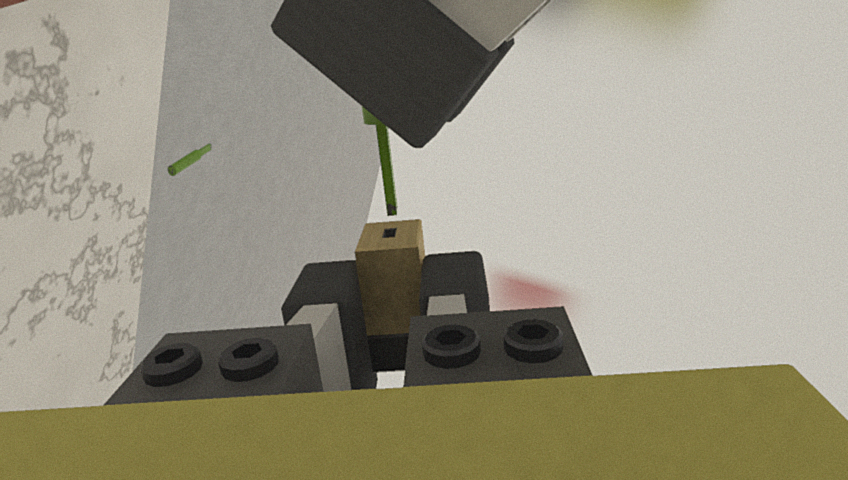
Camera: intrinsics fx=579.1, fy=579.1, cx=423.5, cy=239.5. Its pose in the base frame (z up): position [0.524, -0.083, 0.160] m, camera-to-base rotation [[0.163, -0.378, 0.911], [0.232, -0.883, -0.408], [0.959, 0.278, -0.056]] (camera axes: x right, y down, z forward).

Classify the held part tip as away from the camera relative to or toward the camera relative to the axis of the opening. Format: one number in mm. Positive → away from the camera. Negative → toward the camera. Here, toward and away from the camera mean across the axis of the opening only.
-2
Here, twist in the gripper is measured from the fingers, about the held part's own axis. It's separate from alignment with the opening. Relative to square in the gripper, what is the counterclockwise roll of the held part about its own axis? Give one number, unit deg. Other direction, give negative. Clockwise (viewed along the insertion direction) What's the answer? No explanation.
17
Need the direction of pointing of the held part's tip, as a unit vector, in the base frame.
[-0.01, -0.94, 0.33]
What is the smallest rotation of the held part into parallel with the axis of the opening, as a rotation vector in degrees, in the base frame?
[0, 0, 0]
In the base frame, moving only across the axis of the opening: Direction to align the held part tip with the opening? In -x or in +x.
+x
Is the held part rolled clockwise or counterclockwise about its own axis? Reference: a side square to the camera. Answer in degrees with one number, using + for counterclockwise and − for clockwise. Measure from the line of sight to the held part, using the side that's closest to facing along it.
-4
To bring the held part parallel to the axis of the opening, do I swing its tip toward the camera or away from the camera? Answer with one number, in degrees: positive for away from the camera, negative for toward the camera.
1
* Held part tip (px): (392, 212)
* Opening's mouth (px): (389, 232)
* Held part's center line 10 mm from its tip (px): (385, 152)
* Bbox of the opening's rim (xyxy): [382, 228, 396, 237]
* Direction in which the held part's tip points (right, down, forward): [0.10, 0.93, 0.36]
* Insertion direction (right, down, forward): [0.09, 0.93, 0.37]
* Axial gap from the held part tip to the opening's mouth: 4 mm
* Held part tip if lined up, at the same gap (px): (386, 209)
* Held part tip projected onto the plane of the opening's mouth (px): (395, 236)
